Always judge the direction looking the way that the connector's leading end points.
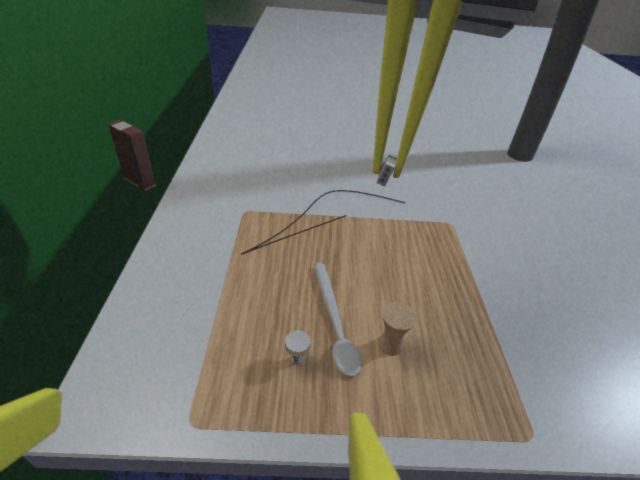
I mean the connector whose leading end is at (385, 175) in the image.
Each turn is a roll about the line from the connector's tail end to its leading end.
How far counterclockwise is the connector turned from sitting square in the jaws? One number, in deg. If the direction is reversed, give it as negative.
+14

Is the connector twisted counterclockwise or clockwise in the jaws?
Counterclockwise
